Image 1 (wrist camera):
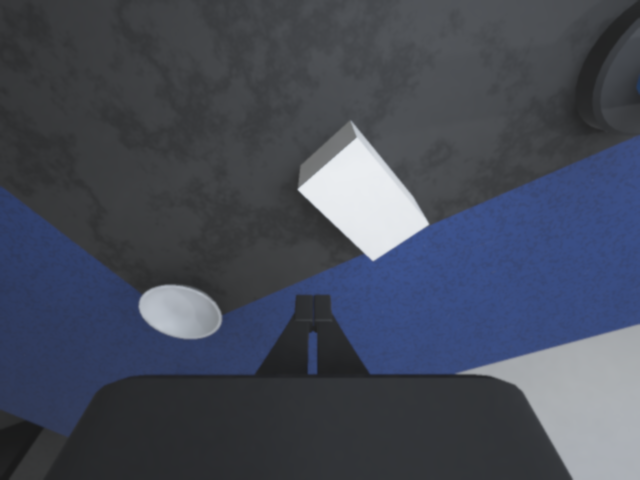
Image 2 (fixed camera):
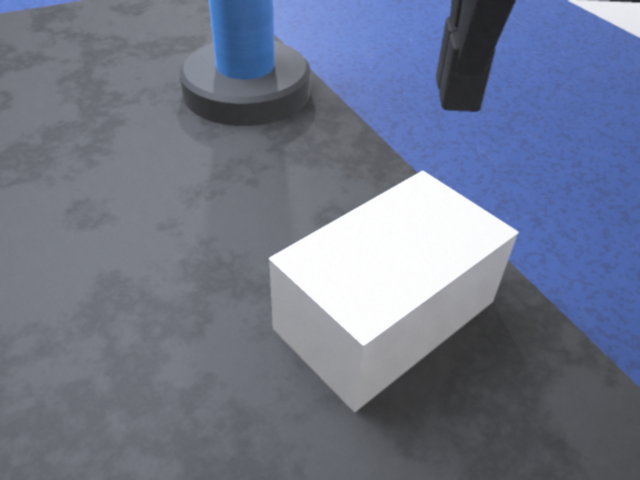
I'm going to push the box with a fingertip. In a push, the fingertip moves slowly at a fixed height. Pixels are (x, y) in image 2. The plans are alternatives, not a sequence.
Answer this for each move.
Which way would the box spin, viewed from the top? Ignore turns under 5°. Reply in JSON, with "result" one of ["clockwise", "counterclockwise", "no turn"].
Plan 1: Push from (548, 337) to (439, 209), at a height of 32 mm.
{"result": "counterclockwise"}
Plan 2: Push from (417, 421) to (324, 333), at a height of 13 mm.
{"result": "clockwise"}
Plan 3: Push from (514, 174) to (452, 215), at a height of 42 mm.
{"result": "no turn"}
